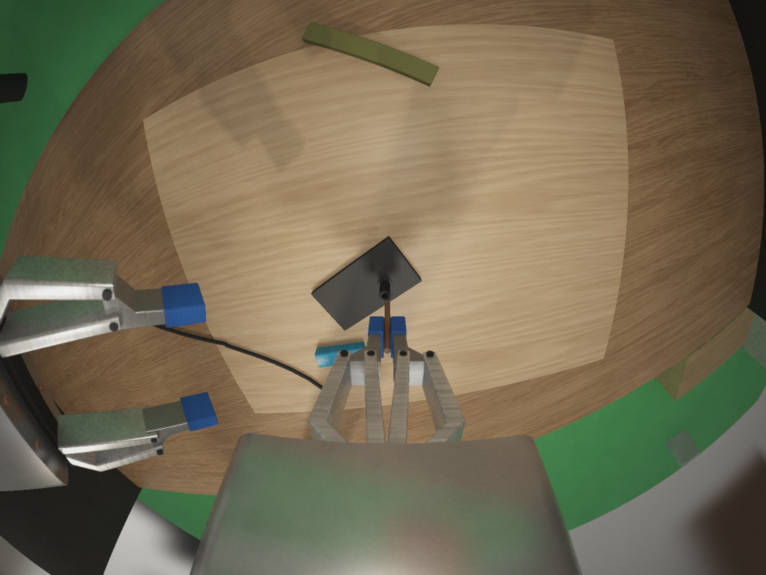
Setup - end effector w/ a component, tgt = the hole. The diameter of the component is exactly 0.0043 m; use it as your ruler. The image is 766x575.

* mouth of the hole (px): (384, 296)
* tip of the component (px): (387, 302)
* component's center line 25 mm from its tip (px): (387, 319)
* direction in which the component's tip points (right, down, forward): [-0.01, -0.42, 0.91]
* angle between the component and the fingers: 0.0°
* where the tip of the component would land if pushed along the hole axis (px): (387, 300)

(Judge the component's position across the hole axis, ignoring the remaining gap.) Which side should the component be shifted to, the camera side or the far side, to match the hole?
The camera side, 3.6 mm.

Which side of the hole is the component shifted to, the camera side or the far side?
The far side, 3.6 mm.

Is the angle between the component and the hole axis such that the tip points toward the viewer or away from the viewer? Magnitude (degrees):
0.0°
